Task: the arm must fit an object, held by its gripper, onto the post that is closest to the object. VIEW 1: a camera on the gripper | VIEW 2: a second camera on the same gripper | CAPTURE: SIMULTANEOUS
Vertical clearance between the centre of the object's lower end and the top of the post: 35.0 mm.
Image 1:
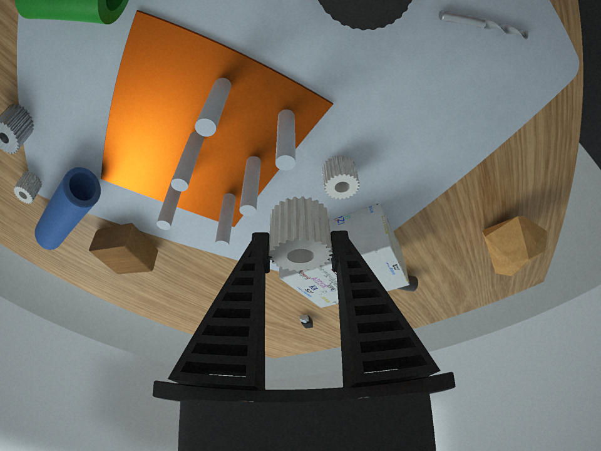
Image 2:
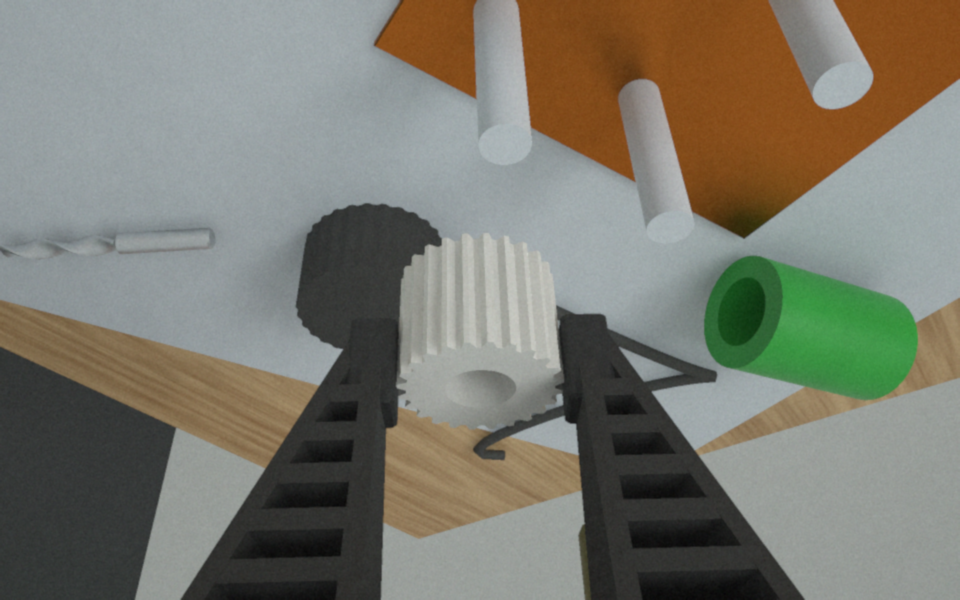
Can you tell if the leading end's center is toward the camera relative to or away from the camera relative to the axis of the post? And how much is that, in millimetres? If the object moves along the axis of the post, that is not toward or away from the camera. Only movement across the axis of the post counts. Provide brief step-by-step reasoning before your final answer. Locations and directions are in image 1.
Image 1: leading end at (299, 216), post at (285, 163)
Image 2: leading end at (477, 284), post at (505, 144)
Let g be the gap along the axis, d the offset away from image 1's camera, and s the offset to the right in image 1
s ≈ 6.3 mm
In image 1 it looks 22.7 mm out along the axis: 0.65 g + 0.76 d - 0.02 s = 22.7
In image 2 it looks 22.4 mm out along the axis: 0.66 g - 0.75 d - 0.07 s = 22.4
Solving: g = 34.9 mm, d = 0.2 mm
So: away, 0.2 mm
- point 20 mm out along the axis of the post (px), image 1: (285, 191)
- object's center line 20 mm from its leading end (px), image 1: (300, 255)
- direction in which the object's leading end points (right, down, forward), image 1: [-0.03, -0.80, 0.60]
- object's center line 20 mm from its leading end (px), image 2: (480, 387)
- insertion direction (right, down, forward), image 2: [-0.03, -0.79, 0.61]
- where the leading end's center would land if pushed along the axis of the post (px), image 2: (472, 144)
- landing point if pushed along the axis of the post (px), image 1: (297, 163)
